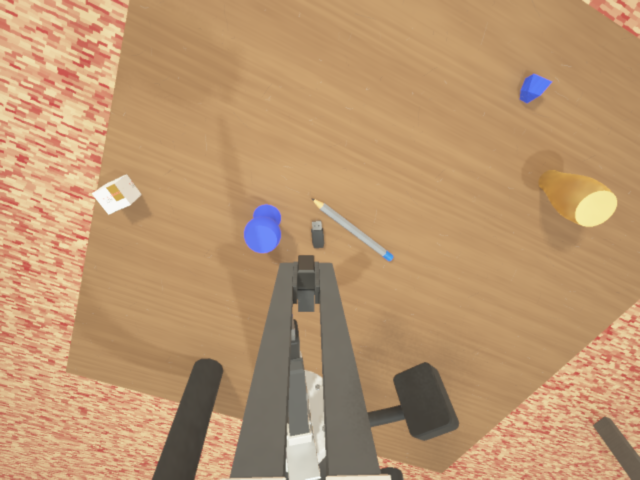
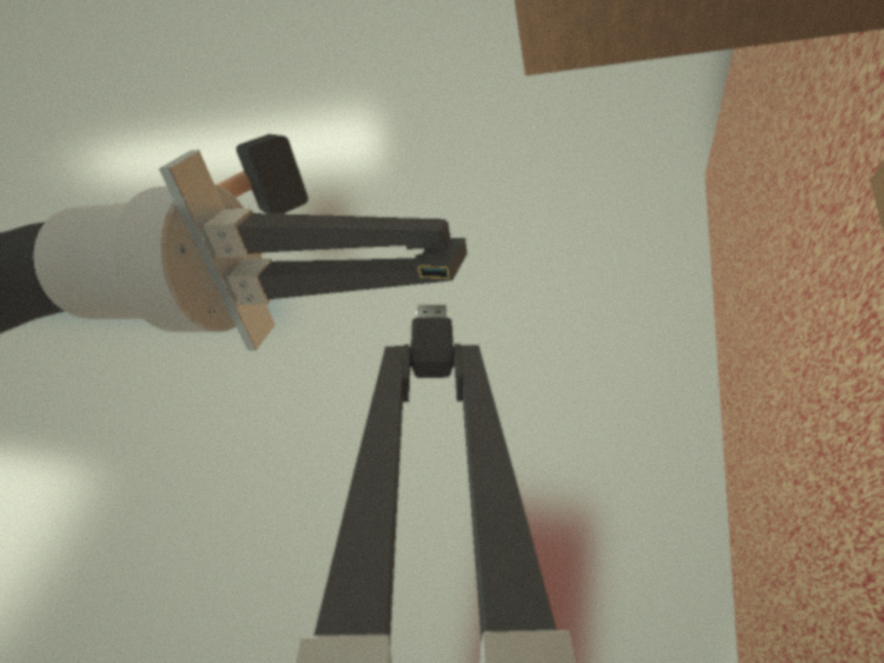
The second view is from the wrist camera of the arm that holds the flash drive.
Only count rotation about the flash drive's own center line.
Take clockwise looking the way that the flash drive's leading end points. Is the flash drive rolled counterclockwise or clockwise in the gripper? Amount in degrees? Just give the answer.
0°
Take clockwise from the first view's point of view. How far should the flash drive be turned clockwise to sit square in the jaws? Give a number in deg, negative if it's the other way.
0
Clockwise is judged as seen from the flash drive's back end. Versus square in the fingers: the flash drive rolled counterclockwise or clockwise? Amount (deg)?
0°
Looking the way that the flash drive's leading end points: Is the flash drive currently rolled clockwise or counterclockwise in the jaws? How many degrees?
0°
